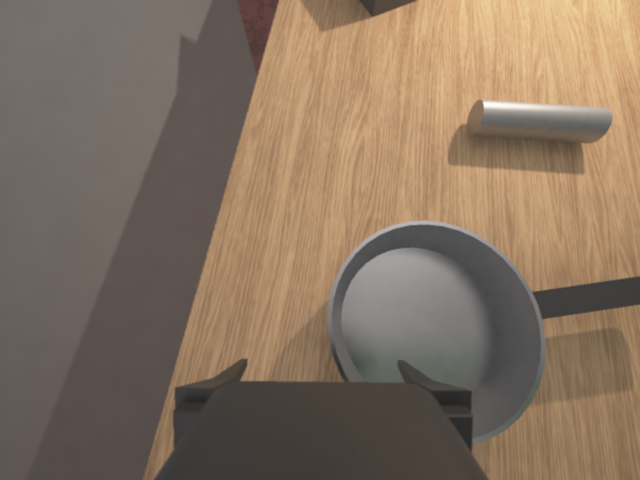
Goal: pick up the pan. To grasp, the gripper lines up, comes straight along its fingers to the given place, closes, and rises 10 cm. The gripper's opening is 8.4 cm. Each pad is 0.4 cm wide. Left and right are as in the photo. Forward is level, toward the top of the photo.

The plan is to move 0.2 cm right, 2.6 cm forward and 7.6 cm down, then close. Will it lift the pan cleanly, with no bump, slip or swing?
No.

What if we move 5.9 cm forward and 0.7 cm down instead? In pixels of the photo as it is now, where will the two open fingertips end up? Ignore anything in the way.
(257, 262) and (387, 262)

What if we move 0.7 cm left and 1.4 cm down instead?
(242, 358) and (380, 360)
